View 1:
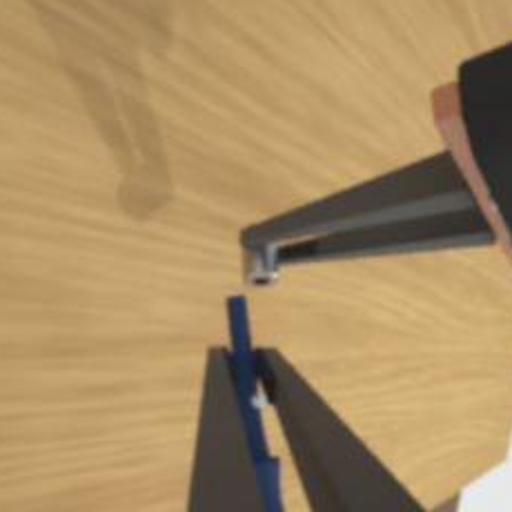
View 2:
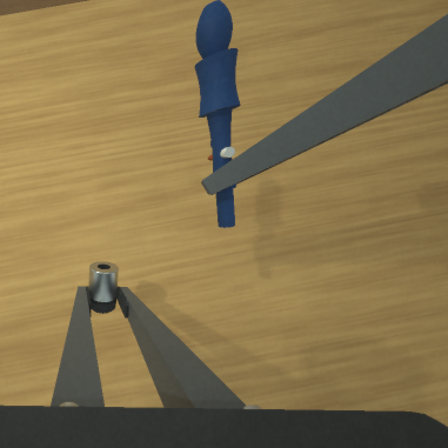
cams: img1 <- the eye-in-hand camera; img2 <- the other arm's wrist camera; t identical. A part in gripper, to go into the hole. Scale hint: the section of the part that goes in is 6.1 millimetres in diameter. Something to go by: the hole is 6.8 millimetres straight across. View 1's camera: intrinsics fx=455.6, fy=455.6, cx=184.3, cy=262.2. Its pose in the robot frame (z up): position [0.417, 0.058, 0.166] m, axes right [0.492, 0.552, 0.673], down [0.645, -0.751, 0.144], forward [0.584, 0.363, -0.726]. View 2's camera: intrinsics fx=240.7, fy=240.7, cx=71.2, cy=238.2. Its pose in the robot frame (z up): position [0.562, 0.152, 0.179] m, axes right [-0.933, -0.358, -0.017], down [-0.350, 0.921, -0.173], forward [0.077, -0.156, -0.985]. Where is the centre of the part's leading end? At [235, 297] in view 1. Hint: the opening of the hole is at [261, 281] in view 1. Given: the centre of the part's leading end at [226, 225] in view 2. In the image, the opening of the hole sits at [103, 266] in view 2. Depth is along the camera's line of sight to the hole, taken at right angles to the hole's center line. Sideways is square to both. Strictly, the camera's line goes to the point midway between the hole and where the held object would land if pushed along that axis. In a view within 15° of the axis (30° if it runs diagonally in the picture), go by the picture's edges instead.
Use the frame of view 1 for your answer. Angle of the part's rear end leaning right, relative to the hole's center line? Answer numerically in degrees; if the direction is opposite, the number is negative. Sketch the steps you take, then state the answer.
Tip at [235, 297]
30 mm back along its center line: [248, 402]
If it were straight, that would be at [240, 401]
The difference has a component of 7.0 px right
At about 3.69 px/mm, that's 7.0 / 3.69 = 1.9 mm
Its rear end leans asin(1.9 / 30) = 4° that way, so its tip points left
Answer: 4
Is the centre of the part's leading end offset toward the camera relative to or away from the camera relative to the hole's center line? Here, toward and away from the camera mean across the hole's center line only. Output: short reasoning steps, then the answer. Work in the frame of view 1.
View 1: tip at [235, 297], hole at [261, 281]
View 2: tip at [226, 225], hole at [103, 266]
Let g be the gap along the axis, d the offset away from view 1's camera, and s the offset to the right in view 1
s ≈ -9.2 mm
In view 1 it looks 4.1 mm out along the axis: 0.91 g + 0.42 d + 0.01 s = 4.1
In view 2 it looks 50.2 mm across the axis (right is positive): -0.91 d - 0.42 s = 50.2
Solving: g = 28.1 mm, d = -50.9 mm
Answer: Toward
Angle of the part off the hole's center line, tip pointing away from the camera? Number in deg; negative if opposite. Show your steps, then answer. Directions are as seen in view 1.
If it were straight, the part would be seen about 67° from end-on
It's seen about 80° from end-on
Its rear end leans 80 - 67 = 13° away from the camera, so its tip points toward the camera
Answer: -13
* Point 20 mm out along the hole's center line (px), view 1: [264, 326]
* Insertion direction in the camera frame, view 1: [0.00, -0.89, 0.46]
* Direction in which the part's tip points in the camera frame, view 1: [-0.09, -0.96, 0.26]
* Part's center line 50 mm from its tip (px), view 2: [217, 97]
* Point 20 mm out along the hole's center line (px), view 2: [105, 230]
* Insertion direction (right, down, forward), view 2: [-0.01, 0.95, 0.30]
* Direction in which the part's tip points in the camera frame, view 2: [0.21, 0.95, 0.23]
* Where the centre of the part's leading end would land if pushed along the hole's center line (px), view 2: [214, 285]
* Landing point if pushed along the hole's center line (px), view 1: [231, 217]
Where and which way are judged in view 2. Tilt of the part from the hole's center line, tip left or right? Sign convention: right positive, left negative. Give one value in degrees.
13
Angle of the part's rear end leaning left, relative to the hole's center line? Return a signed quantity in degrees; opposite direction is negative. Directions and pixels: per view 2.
13
